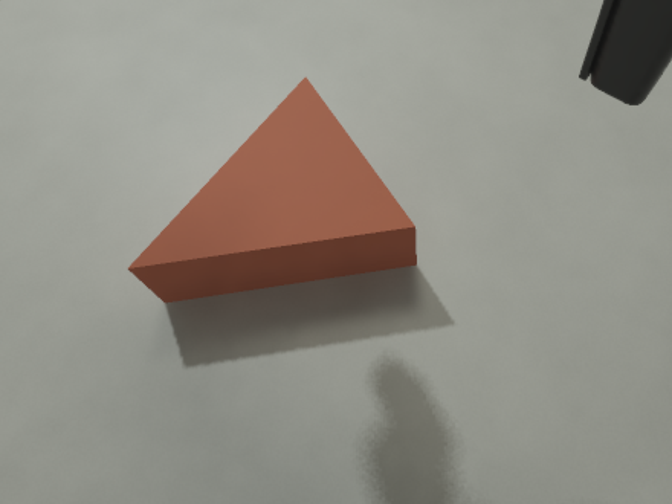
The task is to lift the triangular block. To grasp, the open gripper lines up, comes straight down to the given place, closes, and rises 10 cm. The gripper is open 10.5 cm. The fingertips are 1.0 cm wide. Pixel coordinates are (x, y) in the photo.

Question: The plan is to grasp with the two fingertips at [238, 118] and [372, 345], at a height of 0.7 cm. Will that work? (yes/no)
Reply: yes
